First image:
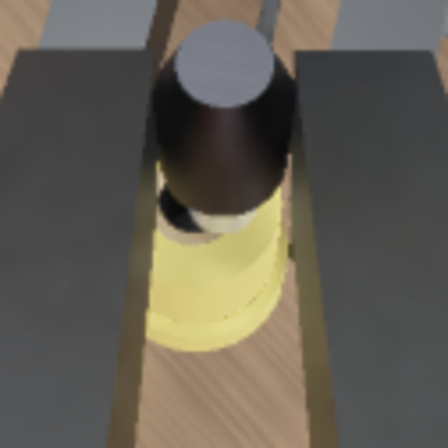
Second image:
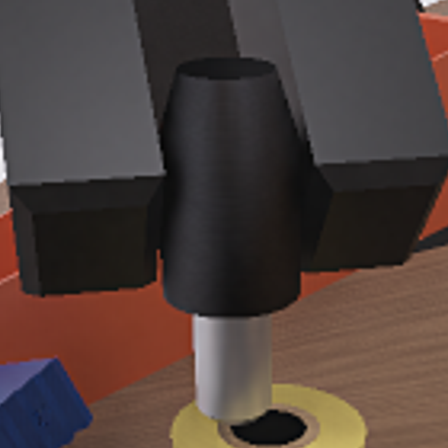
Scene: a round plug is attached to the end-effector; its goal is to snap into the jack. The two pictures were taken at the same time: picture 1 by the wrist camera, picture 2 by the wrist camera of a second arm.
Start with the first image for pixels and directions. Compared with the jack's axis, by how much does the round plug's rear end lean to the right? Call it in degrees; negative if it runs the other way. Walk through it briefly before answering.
Tip at (222, 204)
30 mm back along its center line: (224, 88)
If it were straight, that would be at (223, 88)
The difference has a component of 0.9 px to the right
At about 10.34 px/mm, that's 0.9 / 10.34 = 0.1 mm
Its rear end leans asin(0.1 / 30) = 0° that way
So: 0

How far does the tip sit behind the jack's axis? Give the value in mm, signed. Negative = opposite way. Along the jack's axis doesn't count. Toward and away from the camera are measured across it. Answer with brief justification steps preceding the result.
The first image: tip at (222, 204), jack at (193, 200)
The second image: tip at (234, 412), jack at (268, 427)
Let g be the gap along the axis, d the offset away from the first image's camera, and s the offset to the right in the first image
s ≈ 3.5 mm
In the first image it looks -0.7 mm out along the axis: 0.37 g + 0.93 d - 0.03 s = -0.7
In the second image it looks 1.7 mm out along the axis: 0.87 g - 0.47 d - 0.13 s = 1.7
Solving: g = 1.8 mm, d = -1.3 mm
So: -1.3
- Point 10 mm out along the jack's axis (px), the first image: (191, 167)
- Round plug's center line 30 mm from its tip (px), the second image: (228, 128)
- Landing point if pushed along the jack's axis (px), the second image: (234, 426)
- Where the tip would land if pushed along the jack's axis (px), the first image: (222, 210)

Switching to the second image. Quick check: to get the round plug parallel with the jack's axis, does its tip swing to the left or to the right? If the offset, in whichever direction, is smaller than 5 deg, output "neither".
neither

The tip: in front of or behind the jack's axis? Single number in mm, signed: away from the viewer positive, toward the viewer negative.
0.4
